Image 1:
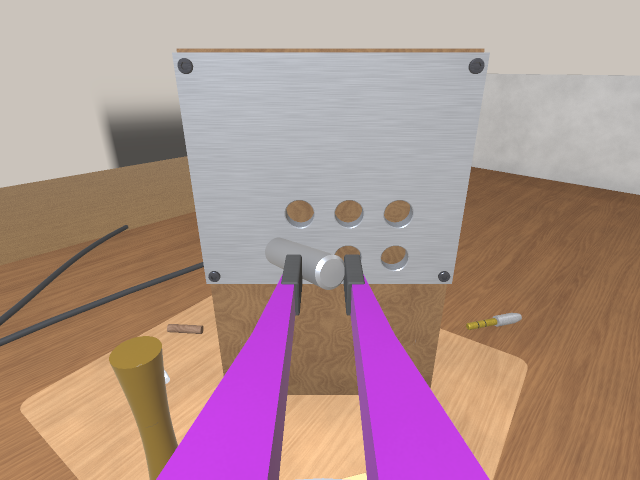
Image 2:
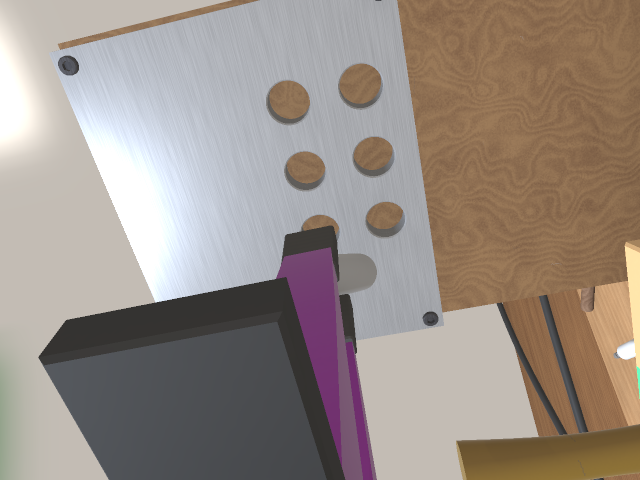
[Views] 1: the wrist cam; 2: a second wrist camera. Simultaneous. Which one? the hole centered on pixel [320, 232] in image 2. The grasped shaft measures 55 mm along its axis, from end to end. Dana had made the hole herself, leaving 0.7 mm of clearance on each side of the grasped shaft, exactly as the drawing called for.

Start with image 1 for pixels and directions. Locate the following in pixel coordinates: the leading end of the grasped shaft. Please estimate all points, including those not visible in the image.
(276, 250)
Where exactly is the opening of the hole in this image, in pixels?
(299, 214)
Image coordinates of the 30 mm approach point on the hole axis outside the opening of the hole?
(296, 236)
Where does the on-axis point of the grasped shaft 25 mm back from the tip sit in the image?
(298, 259)
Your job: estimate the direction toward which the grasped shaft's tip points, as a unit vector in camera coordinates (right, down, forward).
[-0.50, -0.14, 0.86]
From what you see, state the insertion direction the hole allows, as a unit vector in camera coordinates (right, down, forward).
[0.00, -0.42, 0.91]
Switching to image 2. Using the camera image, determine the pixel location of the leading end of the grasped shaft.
(359, 272)
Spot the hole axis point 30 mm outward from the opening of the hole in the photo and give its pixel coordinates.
(319, 269)
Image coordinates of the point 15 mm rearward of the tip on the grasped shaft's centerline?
(348, 273)
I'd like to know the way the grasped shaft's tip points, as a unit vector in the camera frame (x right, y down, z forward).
[0.35, 0.02, 0.94]
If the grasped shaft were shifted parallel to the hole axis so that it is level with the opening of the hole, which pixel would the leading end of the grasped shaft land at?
(357, 250)
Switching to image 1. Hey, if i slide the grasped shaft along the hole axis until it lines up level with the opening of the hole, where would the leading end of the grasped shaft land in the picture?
(280, 236)
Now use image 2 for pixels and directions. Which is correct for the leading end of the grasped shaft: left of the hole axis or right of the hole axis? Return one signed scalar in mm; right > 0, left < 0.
15
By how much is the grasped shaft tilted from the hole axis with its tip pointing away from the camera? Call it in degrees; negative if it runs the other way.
28
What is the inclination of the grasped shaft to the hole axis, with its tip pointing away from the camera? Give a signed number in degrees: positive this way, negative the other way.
28
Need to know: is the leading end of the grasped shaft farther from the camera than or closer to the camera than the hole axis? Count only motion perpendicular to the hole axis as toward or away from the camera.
farther
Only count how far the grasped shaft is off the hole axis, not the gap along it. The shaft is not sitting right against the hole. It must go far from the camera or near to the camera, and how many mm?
Near to the camera, by 8 mm.
